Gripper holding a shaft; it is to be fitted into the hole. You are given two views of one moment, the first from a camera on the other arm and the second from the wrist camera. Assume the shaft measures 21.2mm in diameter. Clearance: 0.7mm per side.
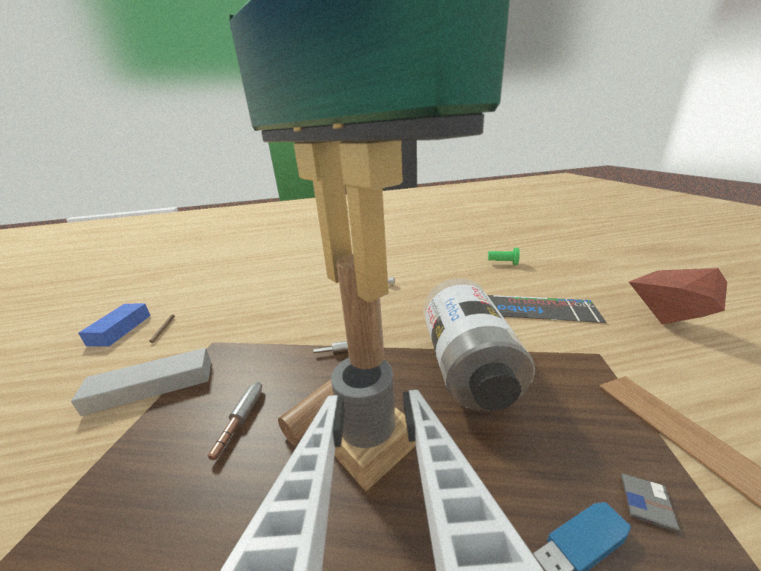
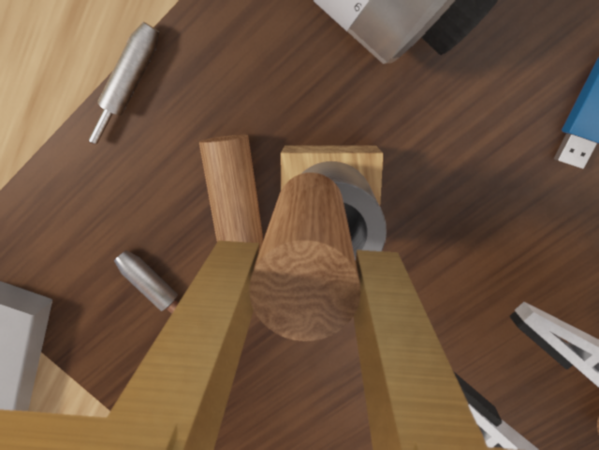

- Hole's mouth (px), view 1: [361, 373]
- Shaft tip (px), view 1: [366, 357]
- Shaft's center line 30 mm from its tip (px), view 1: [362, 314]
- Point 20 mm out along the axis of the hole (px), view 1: [358, 345]
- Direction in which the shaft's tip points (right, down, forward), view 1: [0.06, 0.89, 0.45]
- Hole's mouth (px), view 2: [333, 233]
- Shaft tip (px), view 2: [310, 204]
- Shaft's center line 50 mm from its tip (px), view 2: [306, 265]
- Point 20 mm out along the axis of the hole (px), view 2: [336, 256]
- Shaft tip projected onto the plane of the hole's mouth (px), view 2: [310, 203]
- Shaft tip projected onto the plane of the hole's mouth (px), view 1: [367, 358]
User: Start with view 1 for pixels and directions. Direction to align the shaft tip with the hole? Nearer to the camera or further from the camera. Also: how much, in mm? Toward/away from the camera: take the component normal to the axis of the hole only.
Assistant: Nearer, 12 mm
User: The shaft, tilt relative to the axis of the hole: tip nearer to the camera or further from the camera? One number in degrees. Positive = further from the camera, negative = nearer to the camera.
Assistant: 0
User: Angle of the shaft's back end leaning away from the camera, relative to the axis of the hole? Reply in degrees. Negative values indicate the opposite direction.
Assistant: 0
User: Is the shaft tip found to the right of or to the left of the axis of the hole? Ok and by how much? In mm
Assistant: Right, 4 mm
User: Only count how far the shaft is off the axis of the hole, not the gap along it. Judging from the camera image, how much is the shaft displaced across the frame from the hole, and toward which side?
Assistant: 4 mm toward the right
